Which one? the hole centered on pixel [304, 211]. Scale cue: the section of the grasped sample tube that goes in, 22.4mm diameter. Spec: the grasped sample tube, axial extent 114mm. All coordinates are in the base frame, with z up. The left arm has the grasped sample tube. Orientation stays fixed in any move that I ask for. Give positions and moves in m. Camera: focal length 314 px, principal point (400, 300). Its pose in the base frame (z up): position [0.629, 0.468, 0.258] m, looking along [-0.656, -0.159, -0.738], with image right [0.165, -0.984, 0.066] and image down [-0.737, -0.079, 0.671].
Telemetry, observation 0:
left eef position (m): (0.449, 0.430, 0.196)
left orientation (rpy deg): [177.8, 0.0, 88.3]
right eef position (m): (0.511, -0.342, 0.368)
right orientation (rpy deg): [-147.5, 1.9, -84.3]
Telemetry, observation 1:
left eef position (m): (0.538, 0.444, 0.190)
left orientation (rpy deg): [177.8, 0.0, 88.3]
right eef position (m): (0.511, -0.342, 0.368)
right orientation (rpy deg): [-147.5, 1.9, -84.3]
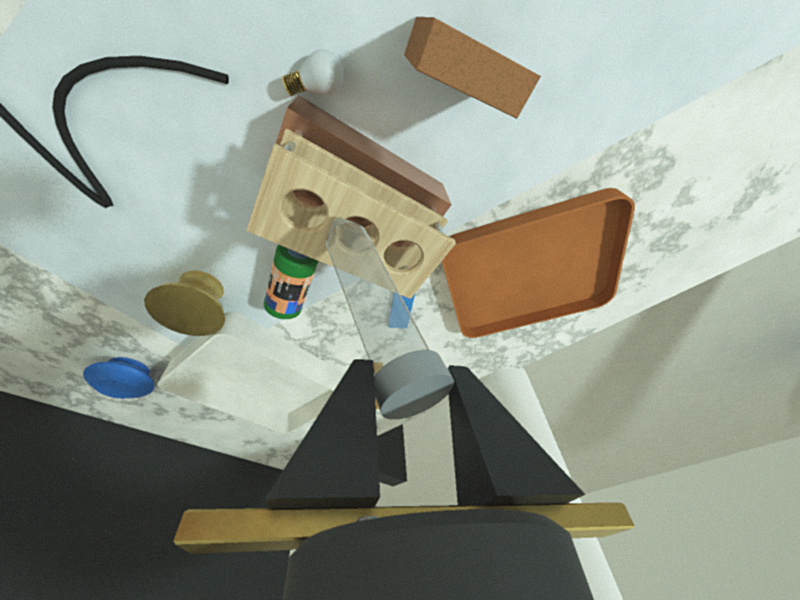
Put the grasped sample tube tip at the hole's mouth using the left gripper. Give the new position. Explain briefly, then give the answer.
Now at (0.538, 0.444, 0.190)
Move by (0.001, 0.019, -0.004)
x: 0.538 + 0.001 = 0.539
y: 0.444 + 0.019 = 0.463
z: 0.190 - 0.004 = 0.186
Final answer: (0.539, 0.463, 0.186)

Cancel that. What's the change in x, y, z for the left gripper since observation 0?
(0.089, 0.014, -0.006)
